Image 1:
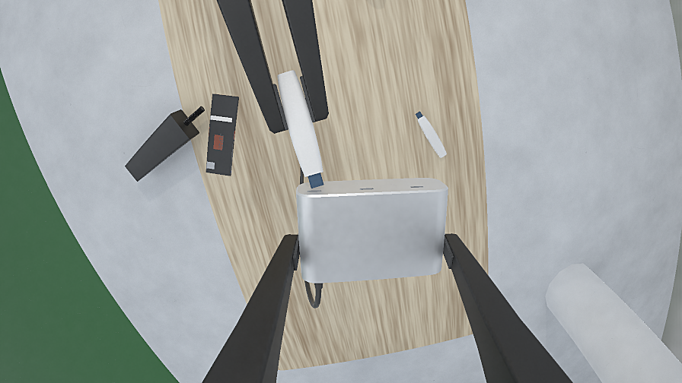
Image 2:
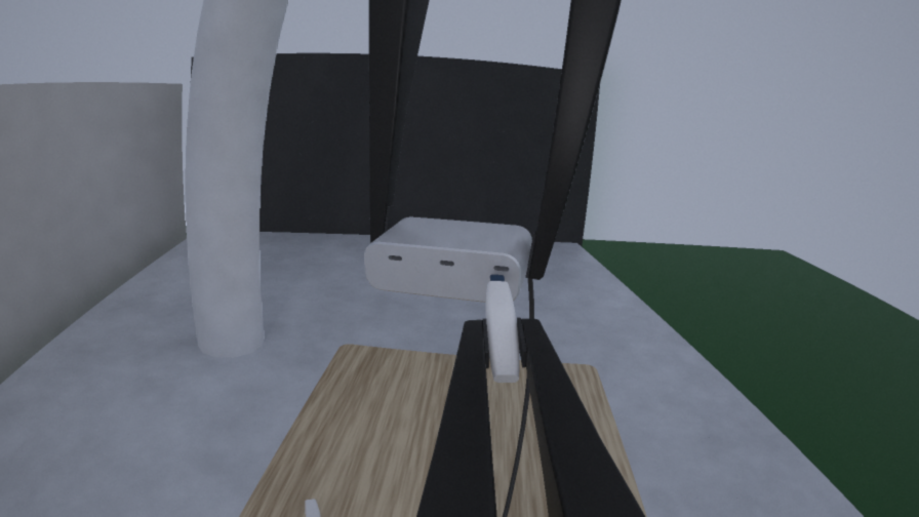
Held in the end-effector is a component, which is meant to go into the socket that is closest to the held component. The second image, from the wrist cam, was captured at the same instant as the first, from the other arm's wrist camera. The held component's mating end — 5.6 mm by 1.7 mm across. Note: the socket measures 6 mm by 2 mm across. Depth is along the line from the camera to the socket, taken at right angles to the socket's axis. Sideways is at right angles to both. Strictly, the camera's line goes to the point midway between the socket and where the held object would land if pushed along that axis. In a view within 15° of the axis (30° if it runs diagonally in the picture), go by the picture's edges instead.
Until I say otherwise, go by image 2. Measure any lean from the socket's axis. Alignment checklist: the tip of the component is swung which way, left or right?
left
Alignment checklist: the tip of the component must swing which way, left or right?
right
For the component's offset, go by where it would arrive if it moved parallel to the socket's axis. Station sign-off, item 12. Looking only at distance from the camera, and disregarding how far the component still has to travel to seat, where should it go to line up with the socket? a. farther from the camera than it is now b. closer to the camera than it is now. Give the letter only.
b
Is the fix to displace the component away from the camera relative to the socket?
No
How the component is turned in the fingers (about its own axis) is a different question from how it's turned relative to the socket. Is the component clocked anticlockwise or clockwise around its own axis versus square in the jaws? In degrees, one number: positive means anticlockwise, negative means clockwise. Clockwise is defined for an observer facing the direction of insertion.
-5
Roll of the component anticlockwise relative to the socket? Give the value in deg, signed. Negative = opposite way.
-5
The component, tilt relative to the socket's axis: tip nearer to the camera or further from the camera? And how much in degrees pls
11° nearer
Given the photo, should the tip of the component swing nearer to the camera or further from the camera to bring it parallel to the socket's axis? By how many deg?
11° further
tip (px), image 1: (317, 186)
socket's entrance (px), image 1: (314, 191)
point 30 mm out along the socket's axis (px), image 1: (311, 117)
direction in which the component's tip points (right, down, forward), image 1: [0.28, 0.96, 0.02]
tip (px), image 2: (497, 276)
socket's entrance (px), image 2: (501, 268)
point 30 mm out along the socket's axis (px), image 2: (486, 300)
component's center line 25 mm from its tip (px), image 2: (501, 321)
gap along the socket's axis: 1 mm
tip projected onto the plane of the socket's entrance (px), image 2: (497, 275)
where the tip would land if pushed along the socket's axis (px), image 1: (317, 188)
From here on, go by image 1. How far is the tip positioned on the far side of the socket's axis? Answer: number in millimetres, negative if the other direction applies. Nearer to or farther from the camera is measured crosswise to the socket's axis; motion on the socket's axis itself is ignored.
3
